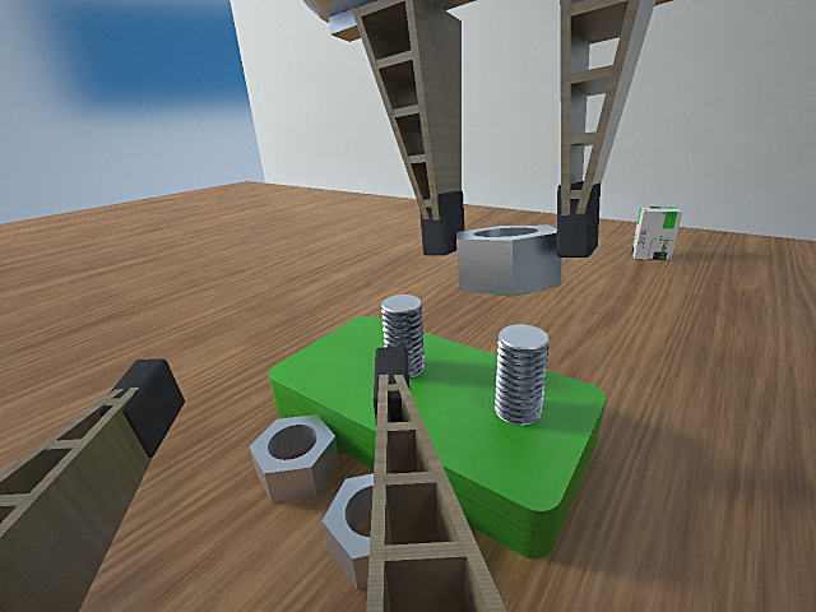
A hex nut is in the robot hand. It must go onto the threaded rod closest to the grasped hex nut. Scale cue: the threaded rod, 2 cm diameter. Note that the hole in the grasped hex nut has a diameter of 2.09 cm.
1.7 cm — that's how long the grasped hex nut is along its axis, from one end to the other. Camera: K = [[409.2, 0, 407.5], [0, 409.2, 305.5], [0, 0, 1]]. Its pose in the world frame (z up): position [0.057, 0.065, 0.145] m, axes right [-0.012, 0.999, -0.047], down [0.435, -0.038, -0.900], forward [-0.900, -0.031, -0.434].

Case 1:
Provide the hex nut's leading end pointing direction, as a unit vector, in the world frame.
[0.15, 0.04, -0.99]
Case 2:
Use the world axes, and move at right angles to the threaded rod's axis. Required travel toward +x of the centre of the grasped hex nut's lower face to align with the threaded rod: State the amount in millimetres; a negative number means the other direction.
-9.8
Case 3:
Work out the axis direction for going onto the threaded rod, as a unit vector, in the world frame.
[0.00, 0.00, -1.00]
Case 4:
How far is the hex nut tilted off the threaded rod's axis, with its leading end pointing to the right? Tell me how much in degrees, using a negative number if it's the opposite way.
+5
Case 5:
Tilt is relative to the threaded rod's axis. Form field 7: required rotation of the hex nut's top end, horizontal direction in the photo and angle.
Right, 5°
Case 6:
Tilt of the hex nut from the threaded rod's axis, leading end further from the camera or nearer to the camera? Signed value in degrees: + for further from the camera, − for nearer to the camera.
-8
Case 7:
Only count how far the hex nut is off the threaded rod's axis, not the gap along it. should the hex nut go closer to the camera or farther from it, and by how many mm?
farther from the camera, 12.1 mm
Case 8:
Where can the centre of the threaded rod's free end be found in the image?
[524, 335]
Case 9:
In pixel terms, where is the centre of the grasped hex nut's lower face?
[506, 281]
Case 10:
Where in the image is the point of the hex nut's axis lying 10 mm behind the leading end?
[505, 253]
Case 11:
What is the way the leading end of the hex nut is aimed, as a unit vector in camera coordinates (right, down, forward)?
[0.09, 0.95, 0.29]
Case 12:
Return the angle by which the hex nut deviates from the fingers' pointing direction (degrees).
0 degrees
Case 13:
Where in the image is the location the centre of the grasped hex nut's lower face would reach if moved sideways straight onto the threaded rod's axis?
[529, 270]
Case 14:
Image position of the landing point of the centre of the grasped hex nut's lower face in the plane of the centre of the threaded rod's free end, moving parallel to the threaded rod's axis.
[502, 349]
